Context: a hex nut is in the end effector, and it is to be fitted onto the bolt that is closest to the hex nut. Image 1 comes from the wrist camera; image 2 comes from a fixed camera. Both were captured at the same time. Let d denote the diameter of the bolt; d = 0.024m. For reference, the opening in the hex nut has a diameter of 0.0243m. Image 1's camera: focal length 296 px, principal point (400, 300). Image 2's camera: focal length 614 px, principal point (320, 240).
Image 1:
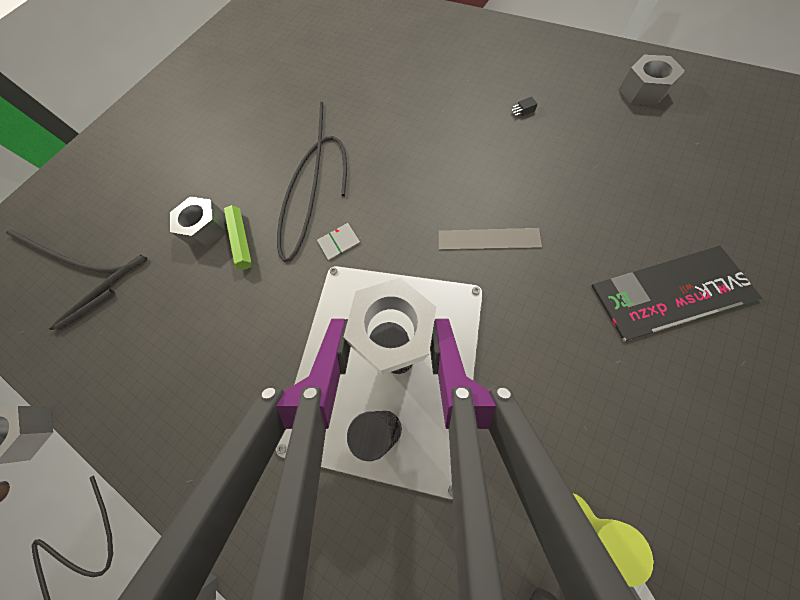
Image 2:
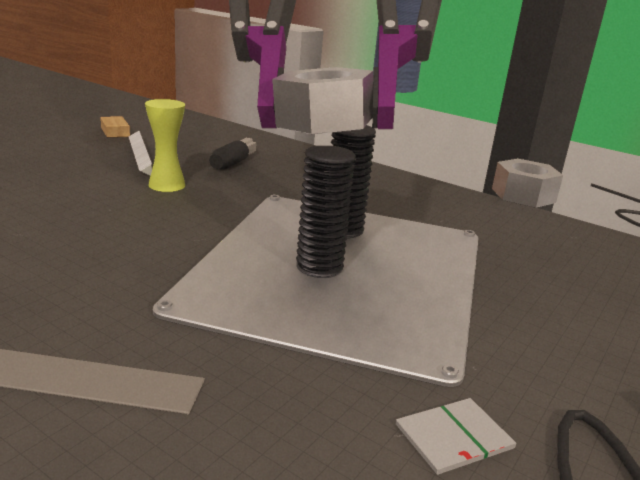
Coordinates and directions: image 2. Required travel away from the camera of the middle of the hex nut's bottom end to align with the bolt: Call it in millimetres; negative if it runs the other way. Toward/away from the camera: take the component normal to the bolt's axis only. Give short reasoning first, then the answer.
Image 2: lower end at (325, 122), bolt at (330, 152)
Image 1: lower end at (390, 331), bolt at (388, 341)
Let g be the gap along the axis, d the offset away from image 2's camera, and s the offset to the right in image 2
s ≈ -3.3 mm
In image 2 it looks 12.8 mm out along the axis: 0.96 g + 0.29 d = 12.8
In image 1 it looks 3.5 mm out along the axis: 0.25 g - 0.84 d + 0.48 s = 3.5
Solving: g = 13.9 mm, d = -1.9 mm
So: +1.9
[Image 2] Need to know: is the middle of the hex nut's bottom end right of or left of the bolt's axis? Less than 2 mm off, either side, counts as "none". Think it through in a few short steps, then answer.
Lower end at (325, 122), bolt at (330, 152)
Gap along the axis ≈ 13.9 mm
Pushed straight on, it lands at (322, 152)
Its miss has a component of 7.4 px left
Scale that way ≈ 2.22 px/mm
Offset = 7.4 / 2.22 = 3.3 mm
So: Left
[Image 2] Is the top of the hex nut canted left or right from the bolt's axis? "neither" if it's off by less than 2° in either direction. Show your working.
Lower end at (325, 122)
20 mm back along its center line: (323, 75)
If it were straight, that would be at (329, 76)
The difference has a component of 6.1 px left
At about 2.35 px/mm, that's 6.1 / 2.35 = 2.6 mm
Its top leans asin(2.6 / 20) = 7° that way, so its lower end points right
So: Left
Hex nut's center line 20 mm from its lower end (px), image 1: (391, 321)
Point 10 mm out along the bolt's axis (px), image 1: (385, 337)
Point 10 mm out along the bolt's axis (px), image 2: (332, 130)
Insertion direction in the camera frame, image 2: [-0.08, 0.90, 0.42]
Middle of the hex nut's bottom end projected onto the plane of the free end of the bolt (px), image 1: (394, 337)
